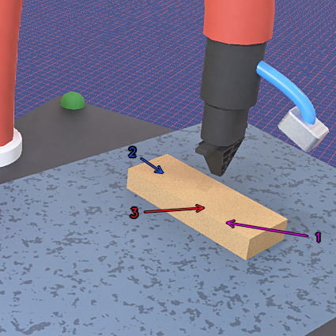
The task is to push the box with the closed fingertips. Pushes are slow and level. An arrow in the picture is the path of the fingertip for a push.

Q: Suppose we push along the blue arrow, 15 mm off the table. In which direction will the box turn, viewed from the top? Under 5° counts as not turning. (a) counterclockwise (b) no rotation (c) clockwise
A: b
